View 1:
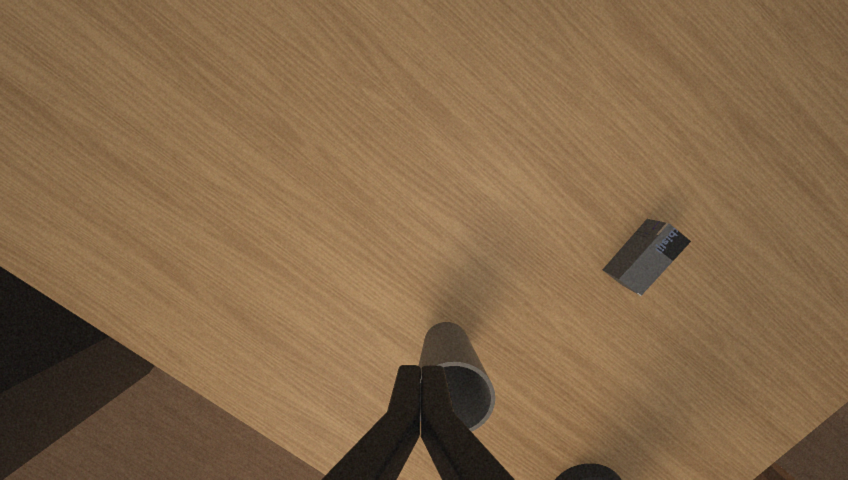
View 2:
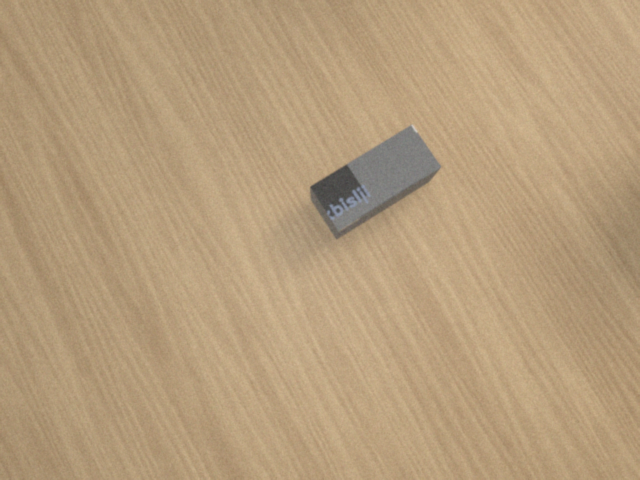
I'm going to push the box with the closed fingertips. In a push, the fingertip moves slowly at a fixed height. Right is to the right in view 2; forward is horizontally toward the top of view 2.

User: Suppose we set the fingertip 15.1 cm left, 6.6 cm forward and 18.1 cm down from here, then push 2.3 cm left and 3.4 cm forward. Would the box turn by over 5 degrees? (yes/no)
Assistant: yes
